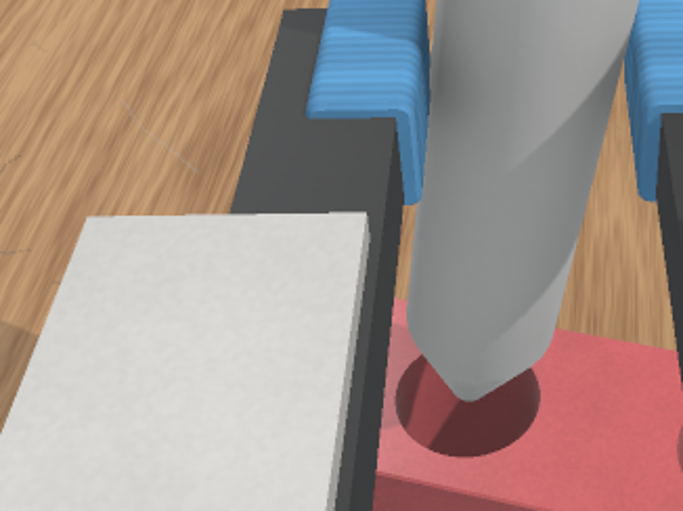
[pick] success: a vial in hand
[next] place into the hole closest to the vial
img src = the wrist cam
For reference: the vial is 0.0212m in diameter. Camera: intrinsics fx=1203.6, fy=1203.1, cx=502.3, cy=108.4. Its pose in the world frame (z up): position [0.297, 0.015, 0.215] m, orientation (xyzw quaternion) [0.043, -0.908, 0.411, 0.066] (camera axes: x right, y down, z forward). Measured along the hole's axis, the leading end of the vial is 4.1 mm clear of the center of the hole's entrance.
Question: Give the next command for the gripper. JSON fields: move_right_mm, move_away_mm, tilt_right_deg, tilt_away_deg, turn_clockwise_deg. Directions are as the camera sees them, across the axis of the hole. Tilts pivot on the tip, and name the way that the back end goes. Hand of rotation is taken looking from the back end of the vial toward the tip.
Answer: {"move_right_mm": -0.3, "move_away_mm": 1.4, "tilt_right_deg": -7, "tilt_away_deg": 8, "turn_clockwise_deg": 0}
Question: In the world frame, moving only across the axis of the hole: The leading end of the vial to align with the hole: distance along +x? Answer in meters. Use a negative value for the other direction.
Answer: 0.000
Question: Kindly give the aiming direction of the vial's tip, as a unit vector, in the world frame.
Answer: [-0.04, -0.08, -1.00]
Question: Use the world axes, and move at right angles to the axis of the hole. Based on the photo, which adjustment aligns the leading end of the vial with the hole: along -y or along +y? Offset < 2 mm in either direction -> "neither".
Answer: neither
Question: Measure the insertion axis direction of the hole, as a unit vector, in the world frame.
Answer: [-0.18, 0.05, -0.98]
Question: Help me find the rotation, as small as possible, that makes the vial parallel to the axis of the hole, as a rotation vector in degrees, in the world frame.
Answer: [7, 8, -1]
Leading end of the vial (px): (468, 385)
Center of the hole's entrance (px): (467, 395)
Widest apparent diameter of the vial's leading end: 34 px
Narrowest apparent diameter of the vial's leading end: 30 px
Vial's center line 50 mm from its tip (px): (505, 173)
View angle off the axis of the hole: 38.2°
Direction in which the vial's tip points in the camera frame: [-0.11, 0.69, 0.72]
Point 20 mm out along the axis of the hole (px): (461, 308)
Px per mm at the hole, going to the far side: 5.2
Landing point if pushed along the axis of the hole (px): (469, 402)
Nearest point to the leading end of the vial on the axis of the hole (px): (466, 378)
